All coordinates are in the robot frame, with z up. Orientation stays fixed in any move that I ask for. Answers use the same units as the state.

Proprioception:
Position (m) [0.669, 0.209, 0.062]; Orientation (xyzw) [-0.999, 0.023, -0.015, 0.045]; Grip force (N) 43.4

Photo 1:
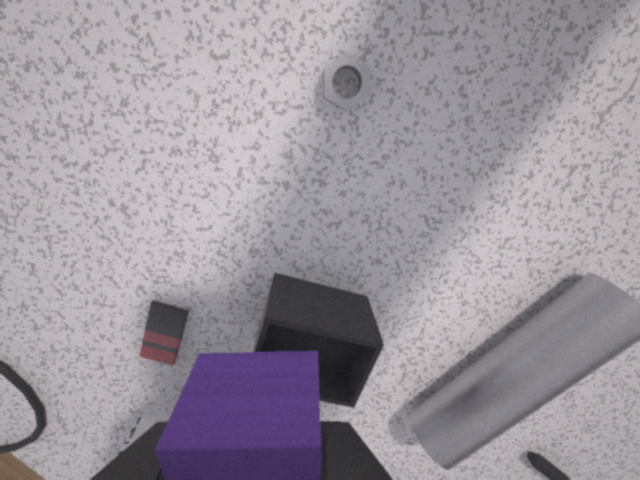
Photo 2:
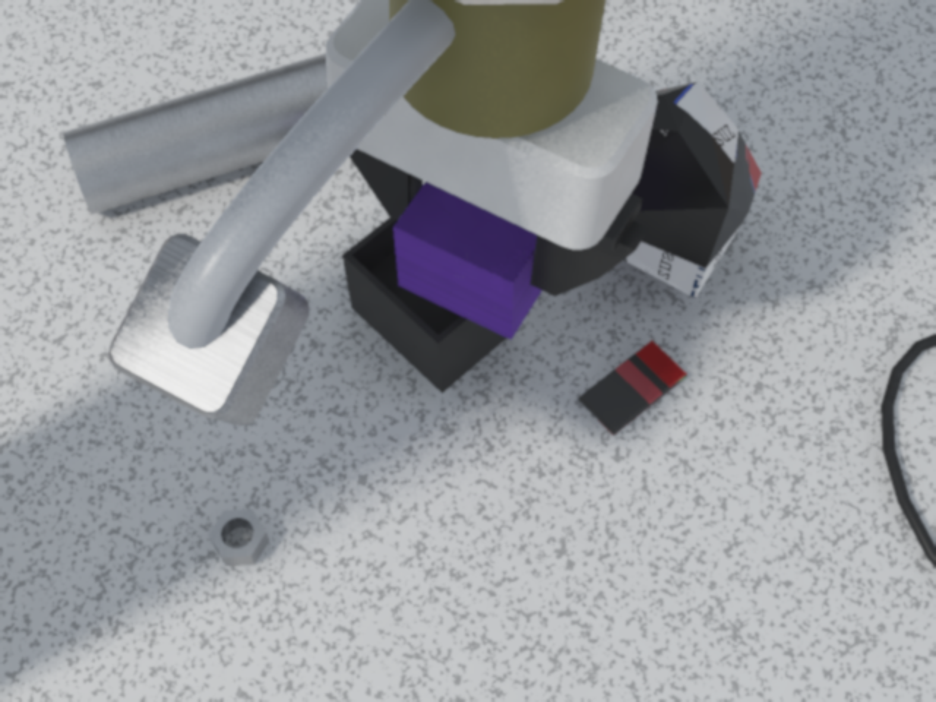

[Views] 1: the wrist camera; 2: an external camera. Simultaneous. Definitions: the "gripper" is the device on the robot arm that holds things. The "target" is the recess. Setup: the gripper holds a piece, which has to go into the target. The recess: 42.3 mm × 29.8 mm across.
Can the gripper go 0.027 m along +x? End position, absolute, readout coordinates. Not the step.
[0.696, 0.209, 0.062]

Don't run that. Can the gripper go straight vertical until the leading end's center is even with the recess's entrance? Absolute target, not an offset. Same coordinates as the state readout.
[0.669, 0.209, 0.054]
